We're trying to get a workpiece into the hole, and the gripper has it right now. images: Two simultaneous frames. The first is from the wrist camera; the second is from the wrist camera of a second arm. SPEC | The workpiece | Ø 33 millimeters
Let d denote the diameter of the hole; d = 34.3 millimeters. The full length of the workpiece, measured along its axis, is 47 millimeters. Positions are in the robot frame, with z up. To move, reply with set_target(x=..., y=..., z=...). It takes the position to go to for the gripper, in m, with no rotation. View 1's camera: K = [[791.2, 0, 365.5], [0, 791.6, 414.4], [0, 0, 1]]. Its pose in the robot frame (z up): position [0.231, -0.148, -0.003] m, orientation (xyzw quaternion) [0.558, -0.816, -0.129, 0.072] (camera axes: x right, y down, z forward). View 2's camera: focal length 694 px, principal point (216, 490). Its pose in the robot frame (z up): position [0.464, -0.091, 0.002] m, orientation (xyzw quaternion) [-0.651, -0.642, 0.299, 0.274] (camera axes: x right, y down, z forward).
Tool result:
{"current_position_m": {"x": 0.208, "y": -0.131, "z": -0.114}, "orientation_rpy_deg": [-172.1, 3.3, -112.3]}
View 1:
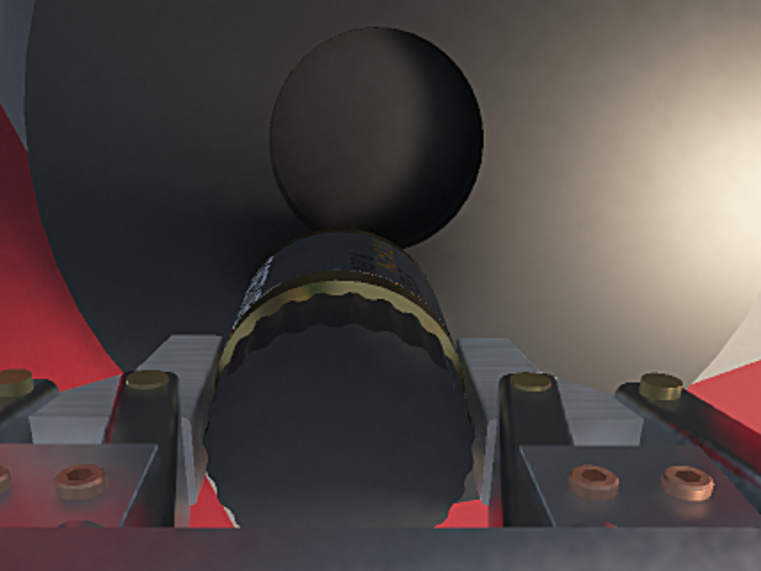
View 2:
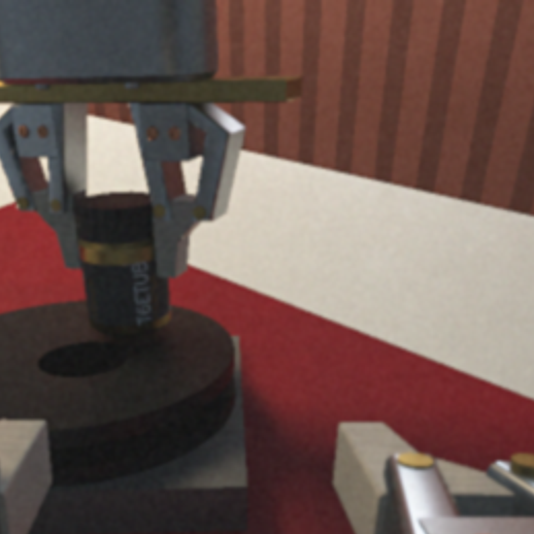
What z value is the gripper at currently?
-0.114

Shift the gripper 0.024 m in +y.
set_target(x=0.208, y=-0.107, z=-0.114)
